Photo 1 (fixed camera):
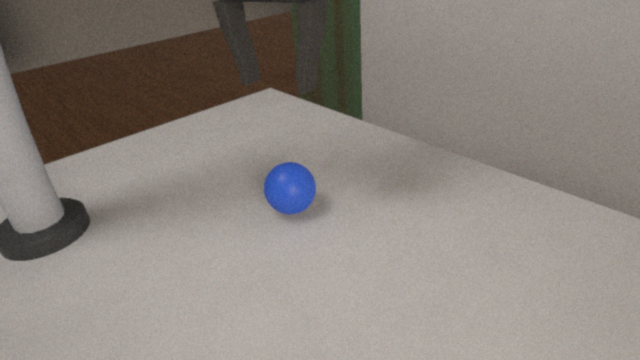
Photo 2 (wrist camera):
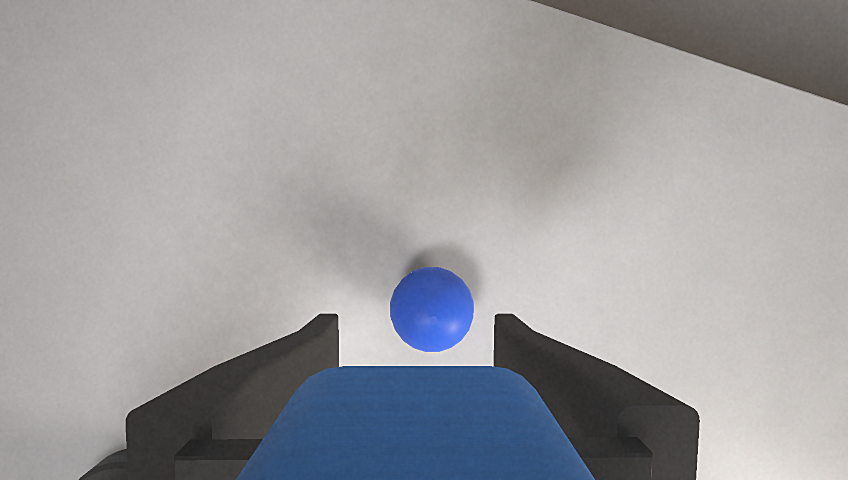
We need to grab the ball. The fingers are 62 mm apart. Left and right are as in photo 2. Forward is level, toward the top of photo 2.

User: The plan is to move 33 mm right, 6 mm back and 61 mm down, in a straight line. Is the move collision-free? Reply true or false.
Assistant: true

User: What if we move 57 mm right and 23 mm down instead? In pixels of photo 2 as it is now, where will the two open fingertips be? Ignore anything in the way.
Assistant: (473, 324) and (606, 324)

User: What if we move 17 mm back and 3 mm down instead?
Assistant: (340, 379) and (491, 379)
